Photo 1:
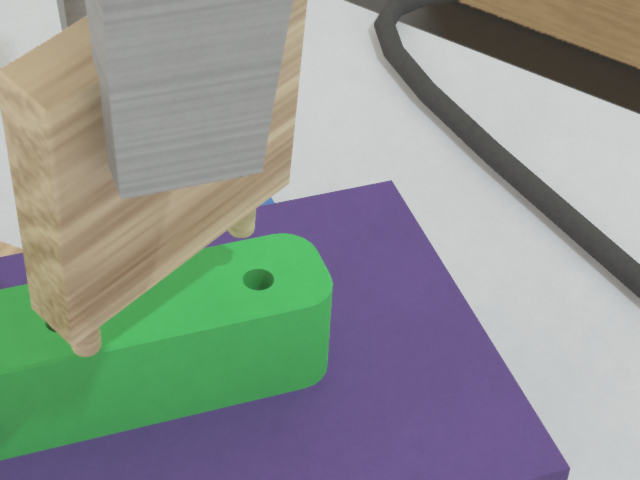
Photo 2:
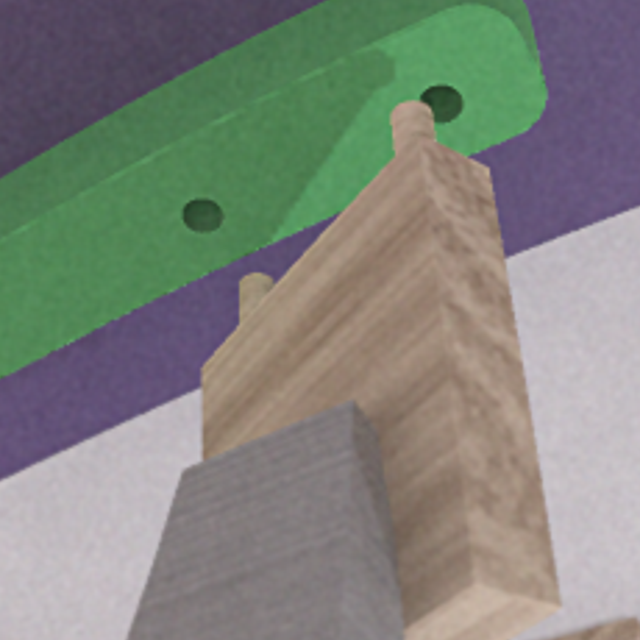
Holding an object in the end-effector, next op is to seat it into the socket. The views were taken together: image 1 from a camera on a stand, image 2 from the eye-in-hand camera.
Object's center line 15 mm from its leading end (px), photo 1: (165, 223)
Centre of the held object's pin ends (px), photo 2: (328, 201)
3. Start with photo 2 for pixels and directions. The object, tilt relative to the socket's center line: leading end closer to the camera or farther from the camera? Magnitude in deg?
11° closer
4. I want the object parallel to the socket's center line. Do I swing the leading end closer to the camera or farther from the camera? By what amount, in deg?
11° farther
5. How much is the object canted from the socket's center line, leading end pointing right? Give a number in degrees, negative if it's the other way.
-5
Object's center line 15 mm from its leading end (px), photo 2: (334, 307)
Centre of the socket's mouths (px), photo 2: (317, 160)
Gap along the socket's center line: 5.1 mm
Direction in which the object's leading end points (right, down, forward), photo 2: [-0.09, -0.89, 0.44]
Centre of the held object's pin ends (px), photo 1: (166, 285)
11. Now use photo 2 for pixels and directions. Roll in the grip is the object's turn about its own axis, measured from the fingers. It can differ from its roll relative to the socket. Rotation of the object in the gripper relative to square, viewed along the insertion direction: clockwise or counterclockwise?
Counterclockwise
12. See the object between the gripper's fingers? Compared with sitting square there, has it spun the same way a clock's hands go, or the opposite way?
It has spun the opposite way to a clock's hands, by 27°.
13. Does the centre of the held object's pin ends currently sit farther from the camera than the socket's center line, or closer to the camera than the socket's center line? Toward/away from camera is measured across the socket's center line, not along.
Farther
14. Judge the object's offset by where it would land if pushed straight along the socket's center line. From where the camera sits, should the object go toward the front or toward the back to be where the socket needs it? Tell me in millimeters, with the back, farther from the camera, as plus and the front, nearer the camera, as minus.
-2.0 mm
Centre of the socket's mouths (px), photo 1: (162, 299)
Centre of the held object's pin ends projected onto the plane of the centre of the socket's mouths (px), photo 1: (167, 311)
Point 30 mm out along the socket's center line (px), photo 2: (304, 333)
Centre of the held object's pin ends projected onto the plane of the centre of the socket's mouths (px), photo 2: (329, 176)
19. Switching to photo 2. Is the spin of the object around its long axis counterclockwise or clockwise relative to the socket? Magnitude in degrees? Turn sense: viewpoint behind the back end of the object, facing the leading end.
27° counterclockwise
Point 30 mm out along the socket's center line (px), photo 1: (154, 138)
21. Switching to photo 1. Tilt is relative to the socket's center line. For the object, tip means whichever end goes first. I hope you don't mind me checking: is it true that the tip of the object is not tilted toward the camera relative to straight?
Yes
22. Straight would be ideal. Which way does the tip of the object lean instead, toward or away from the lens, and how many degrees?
Away from the lens, 12°
